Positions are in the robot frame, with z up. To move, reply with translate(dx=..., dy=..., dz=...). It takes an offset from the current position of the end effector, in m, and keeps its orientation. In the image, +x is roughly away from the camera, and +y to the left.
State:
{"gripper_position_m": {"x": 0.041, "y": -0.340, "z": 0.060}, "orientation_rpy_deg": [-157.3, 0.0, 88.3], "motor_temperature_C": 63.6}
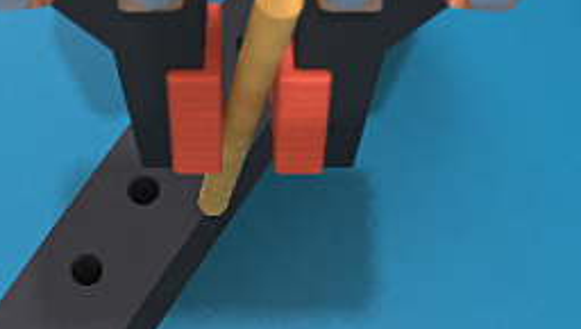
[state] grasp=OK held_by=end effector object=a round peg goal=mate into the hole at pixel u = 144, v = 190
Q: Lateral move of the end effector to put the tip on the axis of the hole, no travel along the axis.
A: translate(dx=0.003, dy=0.012, dz=0.000)
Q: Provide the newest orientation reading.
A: [-157.3, 0.0, 88.3]
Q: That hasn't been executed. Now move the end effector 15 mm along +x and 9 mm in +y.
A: translate(dx=0.015, dy=0.009, dz=0.000)
